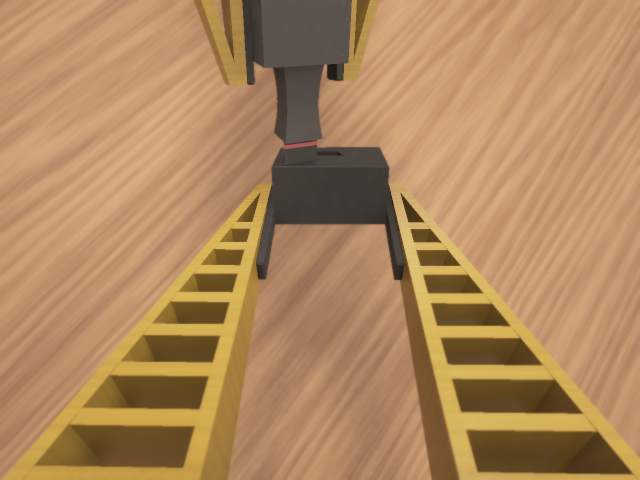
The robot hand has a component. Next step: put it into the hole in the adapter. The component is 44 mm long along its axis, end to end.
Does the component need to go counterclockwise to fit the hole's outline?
No

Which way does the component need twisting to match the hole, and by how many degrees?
Clockwise, 26°

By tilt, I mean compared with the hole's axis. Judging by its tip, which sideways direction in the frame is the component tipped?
Left

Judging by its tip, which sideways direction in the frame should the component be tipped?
Right

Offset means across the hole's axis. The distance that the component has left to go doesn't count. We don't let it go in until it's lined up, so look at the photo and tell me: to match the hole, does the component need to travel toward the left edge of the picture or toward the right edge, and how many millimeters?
Toward the right edge, 7.5 mm

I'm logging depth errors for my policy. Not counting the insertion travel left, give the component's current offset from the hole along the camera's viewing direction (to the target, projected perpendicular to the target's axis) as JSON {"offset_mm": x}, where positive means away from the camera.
{"offset_mm": -8.9}

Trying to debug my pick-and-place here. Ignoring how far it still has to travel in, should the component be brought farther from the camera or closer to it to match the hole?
Farther

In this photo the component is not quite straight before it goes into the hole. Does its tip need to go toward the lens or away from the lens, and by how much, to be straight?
Toward the lens, 8°

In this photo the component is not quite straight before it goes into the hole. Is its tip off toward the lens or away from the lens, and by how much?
Away from the lens, 8°

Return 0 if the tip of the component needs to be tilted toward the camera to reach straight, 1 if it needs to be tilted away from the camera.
0
